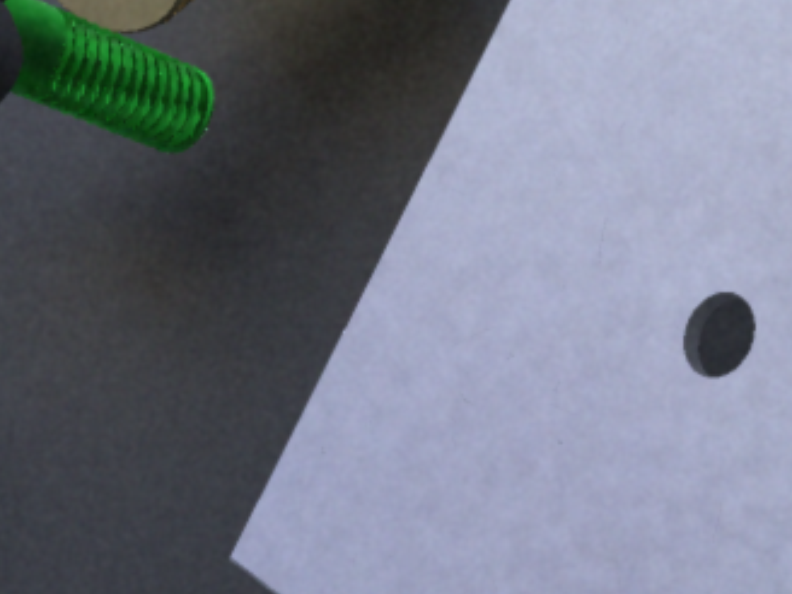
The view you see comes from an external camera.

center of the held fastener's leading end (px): [184, 111]
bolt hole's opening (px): [719, 334]
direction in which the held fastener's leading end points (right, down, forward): [0.54, 0.22, 0.81]
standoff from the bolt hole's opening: 54 mm
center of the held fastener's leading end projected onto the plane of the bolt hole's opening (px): [690, 320]
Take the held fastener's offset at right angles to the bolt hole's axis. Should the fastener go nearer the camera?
Yes
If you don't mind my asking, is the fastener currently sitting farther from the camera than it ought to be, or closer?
farther
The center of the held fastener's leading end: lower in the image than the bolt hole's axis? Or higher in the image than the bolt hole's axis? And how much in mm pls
0 mm
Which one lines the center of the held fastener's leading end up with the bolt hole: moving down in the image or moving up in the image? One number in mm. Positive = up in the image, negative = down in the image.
0
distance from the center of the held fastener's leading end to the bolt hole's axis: 3 mm
